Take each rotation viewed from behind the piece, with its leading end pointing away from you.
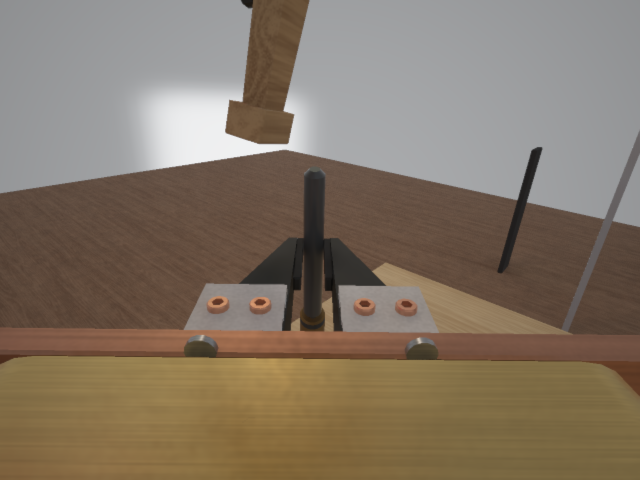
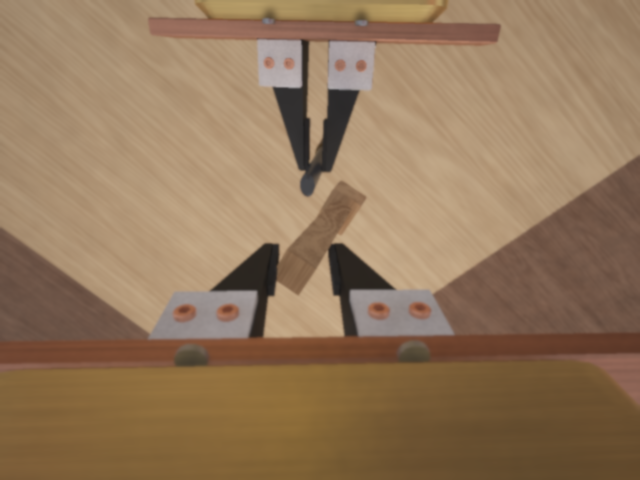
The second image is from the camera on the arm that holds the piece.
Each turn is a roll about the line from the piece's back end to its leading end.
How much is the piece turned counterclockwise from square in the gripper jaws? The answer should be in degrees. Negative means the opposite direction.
-26
